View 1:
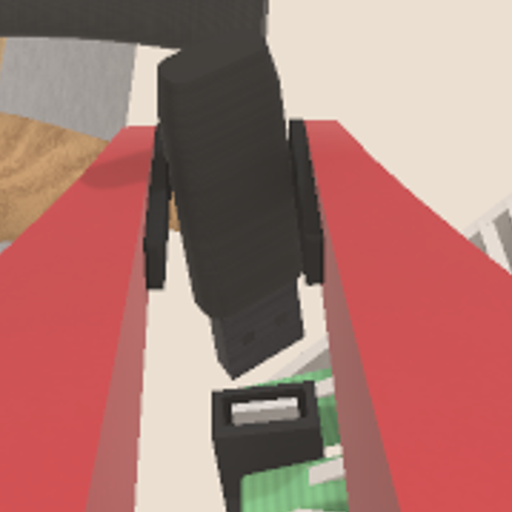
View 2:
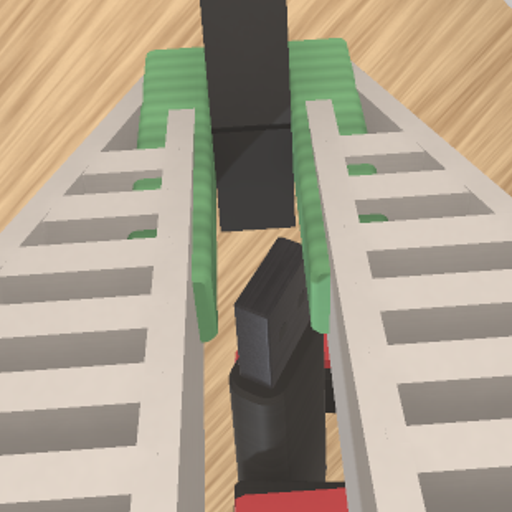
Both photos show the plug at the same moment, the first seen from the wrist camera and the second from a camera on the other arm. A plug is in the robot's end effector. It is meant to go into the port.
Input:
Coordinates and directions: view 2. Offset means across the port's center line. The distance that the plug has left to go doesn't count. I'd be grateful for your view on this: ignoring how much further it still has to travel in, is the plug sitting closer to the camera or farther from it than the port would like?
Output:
closer
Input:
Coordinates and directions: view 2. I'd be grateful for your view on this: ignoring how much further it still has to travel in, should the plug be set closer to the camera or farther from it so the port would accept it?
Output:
farther
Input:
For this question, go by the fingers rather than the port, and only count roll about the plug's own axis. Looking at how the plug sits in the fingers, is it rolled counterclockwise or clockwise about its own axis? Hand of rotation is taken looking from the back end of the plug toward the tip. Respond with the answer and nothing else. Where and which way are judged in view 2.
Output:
counterclockwise
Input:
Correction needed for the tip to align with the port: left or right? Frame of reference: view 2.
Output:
left
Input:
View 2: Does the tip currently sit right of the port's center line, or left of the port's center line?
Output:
right
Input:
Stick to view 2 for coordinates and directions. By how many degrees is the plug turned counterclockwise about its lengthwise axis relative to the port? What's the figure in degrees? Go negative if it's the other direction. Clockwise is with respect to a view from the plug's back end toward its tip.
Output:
30
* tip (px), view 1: [261, 349]
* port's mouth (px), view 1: [263, 406]
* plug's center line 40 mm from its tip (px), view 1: [221, 109]
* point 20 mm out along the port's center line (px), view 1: [245, 301]
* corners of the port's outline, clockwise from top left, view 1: [221, 396], [304, 387], [307, 417], [221, 426]
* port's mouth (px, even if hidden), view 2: [255, 183]
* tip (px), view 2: [273, 273]
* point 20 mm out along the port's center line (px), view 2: [263, 311]
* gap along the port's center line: 13 mm
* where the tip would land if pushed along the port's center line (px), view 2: [268, 189]
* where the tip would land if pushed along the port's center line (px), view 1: [272, 414]
